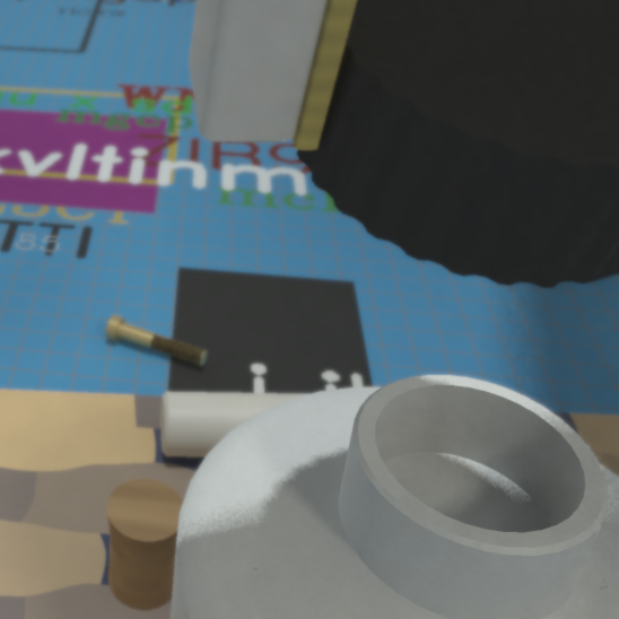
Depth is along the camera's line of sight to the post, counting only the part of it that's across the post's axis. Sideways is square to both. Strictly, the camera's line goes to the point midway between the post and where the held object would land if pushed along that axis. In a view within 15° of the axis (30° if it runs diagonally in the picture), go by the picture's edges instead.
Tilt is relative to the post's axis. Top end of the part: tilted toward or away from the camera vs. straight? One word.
toward
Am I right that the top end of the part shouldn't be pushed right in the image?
Yes
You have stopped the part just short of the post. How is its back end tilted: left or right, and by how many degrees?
Right, 10°
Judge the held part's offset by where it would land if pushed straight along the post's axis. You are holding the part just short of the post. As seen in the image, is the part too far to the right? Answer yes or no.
No
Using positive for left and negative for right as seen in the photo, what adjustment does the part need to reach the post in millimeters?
-8.9 mm
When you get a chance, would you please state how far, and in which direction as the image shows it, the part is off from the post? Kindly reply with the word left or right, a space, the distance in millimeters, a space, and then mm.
left 8.9 mm
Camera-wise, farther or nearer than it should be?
Nearer
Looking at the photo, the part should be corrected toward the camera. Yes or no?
No
